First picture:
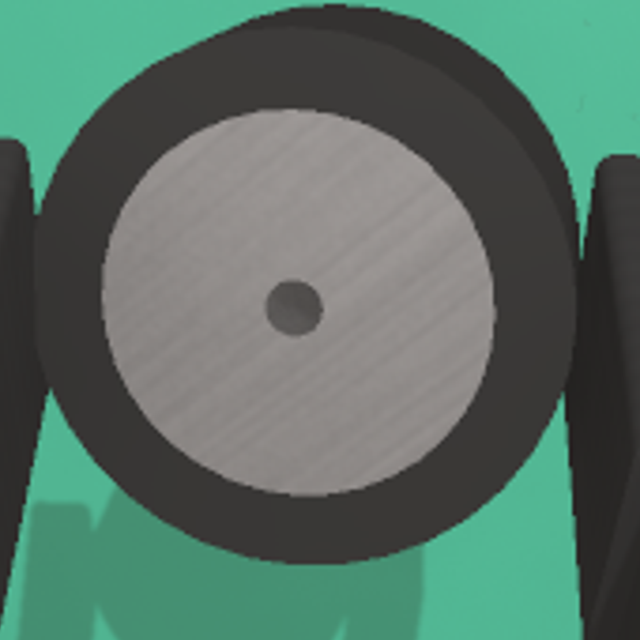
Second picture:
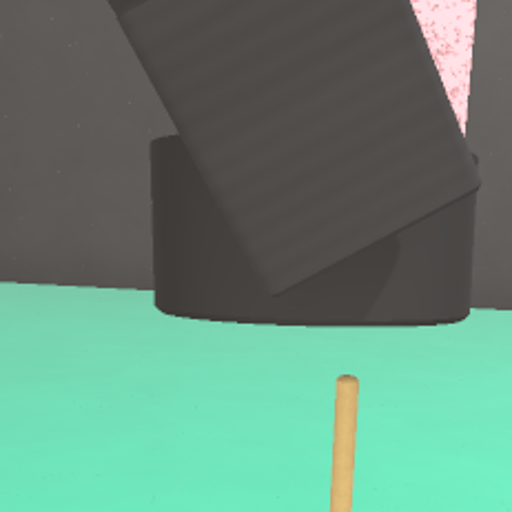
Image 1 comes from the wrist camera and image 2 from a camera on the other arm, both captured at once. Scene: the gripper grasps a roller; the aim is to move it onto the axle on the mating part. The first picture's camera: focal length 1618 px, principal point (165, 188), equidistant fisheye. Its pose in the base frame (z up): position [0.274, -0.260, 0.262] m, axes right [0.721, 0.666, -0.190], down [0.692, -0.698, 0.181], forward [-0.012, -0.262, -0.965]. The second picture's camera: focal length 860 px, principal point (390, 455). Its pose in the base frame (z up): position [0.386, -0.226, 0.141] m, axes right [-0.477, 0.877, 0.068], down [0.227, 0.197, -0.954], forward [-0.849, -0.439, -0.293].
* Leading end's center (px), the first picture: (338, 245)
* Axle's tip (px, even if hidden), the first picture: (347, 170)
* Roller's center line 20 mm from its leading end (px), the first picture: (295, 306)
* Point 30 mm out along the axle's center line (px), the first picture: (315, 240)
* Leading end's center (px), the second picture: (314, 313)
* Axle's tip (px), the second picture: (347, 376)
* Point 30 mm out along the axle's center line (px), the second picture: (360, 151)
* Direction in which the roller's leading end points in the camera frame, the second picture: [-0.03, 0.97, 0.23]
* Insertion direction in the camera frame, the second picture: [-0.07, 0.95, 0.29]
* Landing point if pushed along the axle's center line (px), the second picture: (312, 376)
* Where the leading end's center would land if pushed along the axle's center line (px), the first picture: (346, 225)
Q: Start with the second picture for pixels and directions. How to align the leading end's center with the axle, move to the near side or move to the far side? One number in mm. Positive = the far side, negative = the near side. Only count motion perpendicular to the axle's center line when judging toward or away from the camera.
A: 0.9
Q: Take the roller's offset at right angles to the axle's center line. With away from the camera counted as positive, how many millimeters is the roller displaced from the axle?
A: -0.9 mm
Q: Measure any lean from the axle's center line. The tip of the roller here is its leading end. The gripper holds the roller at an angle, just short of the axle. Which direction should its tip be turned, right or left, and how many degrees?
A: Left, 1.7 degrees
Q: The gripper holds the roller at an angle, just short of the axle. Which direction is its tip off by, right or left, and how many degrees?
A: Right, 1.7 degrees
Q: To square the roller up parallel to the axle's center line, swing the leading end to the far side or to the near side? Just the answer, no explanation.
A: Far side
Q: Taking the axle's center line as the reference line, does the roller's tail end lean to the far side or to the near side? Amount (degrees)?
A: Far side, 3.9°
